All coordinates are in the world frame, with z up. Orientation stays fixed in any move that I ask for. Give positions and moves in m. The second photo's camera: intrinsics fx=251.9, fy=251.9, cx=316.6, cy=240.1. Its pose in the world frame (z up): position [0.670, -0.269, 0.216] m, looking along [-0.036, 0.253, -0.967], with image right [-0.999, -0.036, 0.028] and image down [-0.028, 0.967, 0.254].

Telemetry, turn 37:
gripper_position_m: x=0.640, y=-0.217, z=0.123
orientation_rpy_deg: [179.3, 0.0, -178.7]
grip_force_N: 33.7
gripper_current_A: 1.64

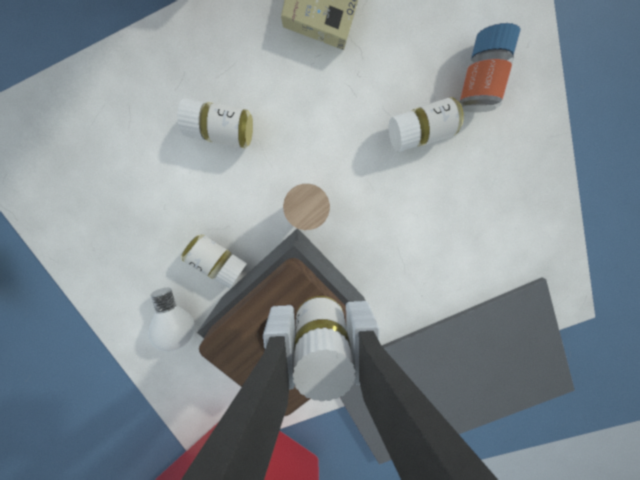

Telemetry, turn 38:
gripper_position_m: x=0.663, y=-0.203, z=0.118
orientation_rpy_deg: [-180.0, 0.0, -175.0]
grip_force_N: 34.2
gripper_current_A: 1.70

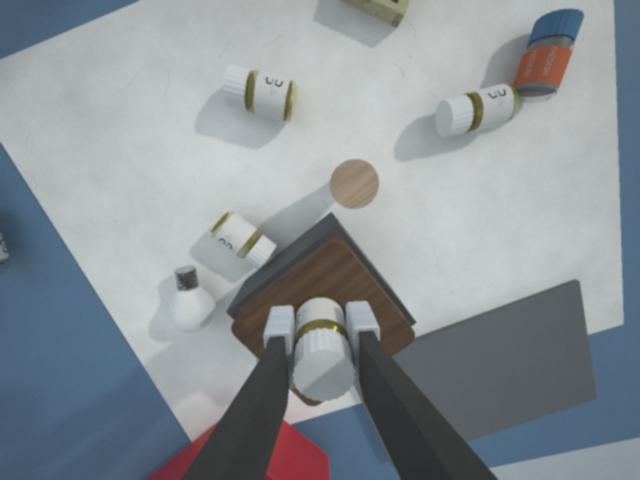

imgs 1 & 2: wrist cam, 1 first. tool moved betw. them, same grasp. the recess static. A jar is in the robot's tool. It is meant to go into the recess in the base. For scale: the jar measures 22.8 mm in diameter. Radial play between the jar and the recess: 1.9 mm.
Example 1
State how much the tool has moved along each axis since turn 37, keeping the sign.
x=0.023, y=0.014, z=-0.005

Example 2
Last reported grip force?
34.2 N
